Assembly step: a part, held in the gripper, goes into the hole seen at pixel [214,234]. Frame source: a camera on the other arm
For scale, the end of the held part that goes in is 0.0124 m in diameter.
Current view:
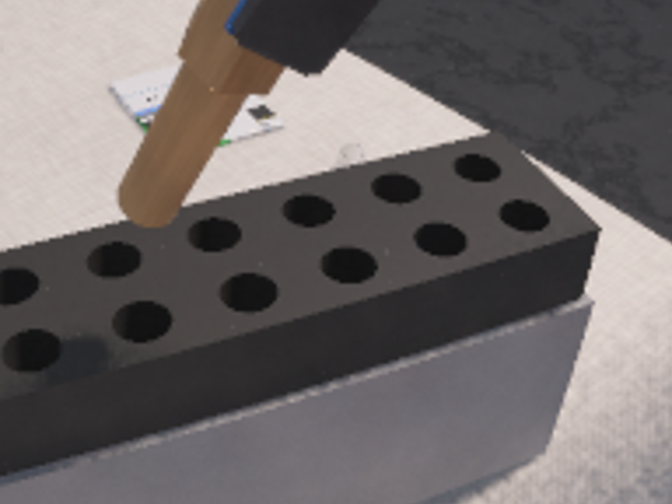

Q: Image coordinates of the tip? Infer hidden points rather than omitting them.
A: [144, 204]

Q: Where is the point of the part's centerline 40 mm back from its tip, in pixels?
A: [221, 69]

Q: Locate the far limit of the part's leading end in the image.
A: [147, 184]

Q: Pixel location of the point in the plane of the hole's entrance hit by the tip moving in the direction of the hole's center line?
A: [156, 322]

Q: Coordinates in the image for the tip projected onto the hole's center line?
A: [209, 121]

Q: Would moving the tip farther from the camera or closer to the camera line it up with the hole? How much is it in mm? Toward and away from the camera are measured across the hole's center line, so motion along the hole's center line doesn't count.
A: Farther, 29.2 mm

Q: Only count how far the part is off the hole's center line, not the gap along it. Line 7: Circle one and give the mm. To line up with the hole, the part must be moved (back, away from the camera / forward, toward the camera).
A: Back, away from the camera, 29.2 mm

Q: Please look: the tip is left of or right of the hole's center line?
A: Left

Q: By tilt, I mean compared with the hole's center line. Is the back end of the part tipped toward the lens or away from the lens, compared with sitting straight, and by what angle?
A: Toward the lens, 18°

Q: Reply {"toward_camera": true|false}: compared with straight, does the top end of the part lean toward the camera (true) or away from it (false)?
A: {"toward_camera": true}

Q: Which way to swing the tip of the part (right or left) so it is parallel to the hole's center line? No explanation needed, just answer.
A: Right

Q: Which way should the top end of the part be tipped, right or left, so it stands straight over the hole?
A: It should be tipped left.
